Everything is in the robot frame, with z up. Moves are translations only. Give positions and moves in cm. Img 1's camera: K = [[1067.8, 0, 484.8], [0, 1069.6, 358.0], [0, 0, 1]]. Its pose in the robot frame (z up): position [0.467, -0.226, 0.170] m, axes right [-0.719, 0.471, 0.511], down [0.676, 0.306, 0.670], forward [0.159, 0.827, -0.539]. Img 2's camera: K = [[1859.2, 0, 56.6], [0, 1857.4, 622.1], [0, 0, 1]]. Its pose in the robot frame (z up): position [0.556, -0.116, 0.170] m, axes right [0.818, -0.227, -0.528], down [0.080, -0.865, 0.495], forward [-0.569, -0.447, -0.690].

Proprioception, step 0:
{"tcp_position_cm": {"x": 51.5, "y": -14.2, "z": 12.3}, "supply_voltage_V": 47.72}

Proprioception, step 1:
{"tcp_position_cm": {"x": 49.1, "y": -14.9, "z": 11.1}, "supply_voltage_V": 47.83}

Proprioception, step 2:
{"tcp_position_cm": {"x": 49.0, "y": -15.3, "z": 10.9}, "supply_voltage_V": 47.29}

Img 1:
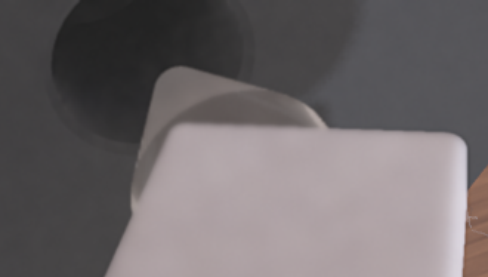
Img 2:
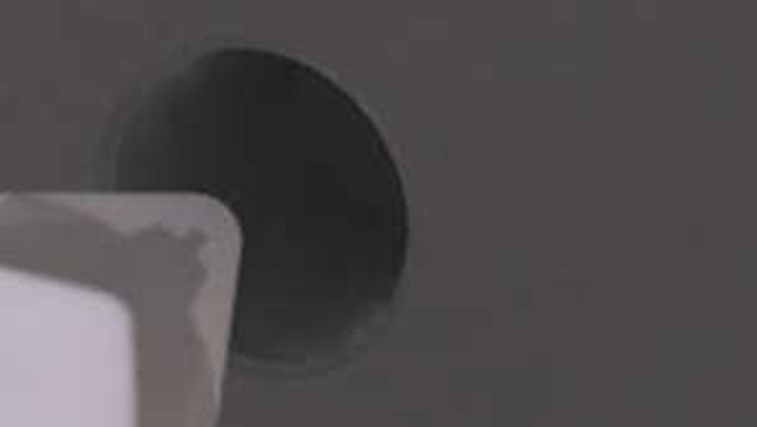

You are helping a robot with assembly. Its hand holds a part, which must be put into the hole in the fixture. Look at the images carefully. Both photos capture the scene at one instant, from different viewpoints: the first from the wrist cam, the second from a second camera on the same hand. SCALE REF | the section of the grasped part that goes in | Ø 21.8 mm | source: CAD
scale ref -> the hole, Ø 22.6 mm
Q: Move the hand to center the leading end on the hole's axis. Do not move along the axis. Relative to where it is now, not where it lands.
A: {"x": 0.1, "y": -0.1, "z": 0.0}

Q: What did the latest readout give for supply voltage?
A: 47.29 V

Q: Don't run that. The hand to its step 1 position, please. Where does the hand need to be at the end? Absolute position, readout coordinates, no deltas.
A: {"x": 49.1, "y": -14.9, "z": 11.1}
